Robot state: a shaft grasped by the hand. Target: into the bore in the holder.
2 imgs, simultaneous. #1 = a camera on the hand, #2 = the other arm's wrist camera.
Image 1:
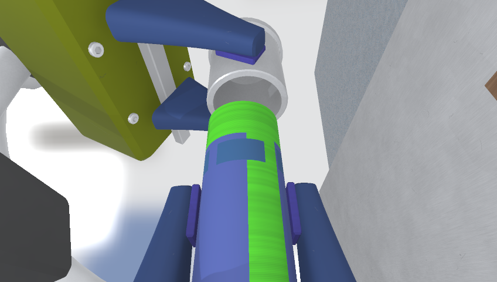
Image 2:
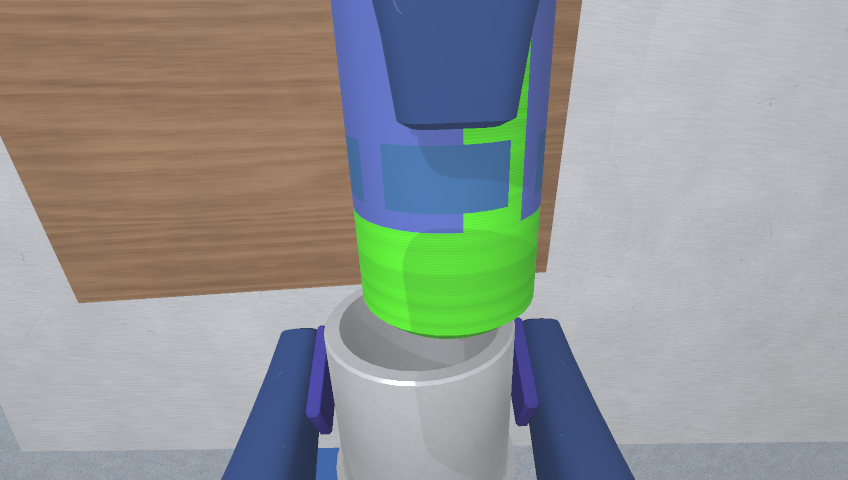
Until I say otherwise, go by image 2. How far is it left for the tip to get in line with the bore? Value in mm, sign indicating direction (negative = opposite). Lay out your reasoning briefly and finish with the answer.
Tip at (447, 295), bore at (419, 317)
Gap along the axis ≈ 4.8 mm
Pushed straight in, it lands at (448, 322)
Its miss has a component of 28.6 px right
Scale that way ≈ 6.33 px/mm
Offset = 28.6 / 6.33 = 4.5 mm
Answer: 4.5

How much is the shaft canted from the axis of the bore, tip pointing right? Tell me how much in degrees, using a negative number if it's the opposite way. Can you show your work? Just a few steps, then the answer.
Tip at (447, 295)
20 mm back along its center line: (445, 166)
If it were straight, that would be at (445, 165)
The difference has a component of 0.0 px right
At about 7.54 px/mm, that's 0.0 / 7.54 = 0.0 mm
Its back end leans asin(0.0 / 20) = 0° that way
Answer: 0

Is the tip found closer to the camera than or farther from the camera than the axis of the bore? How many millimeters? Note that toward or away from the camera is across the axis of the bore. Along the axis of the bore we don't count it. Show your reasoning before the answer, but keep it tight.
Image 2: tip at (447, 295), bore at (419, 317)
Image 1: tip at (243, 122), bore at (247, 104)
Let g be the gap along the axis, d the offset away from image 2's camera, and s the offset to the right in image 2
s ≈ 4.5 mm
In image 2 it looks 3.0 mm out along the axis: 0.83 g + 0.55 d - 0.02 s = 3.0
In image 1 it looks -1.9 mm across the axis (right is positive): 1.0 d - 0.03 s = -1.9
Solving: g = 4.9 mm, d = -1.8 mm
Answer: 1.8 mm closer
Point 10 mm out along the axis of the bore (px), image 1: (248, 124)
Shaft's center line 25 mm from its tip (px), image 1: (243, 181)
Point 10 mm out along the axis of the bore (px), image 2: (416, 261)
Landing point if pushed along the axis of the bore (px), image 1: (242, 113)

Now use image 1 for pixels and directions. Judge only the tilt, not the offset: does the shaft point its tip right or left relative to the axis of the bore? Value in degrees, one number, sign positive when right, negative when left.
0

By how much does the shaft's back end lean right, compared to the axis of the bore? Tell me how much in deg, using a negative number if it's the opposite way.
0
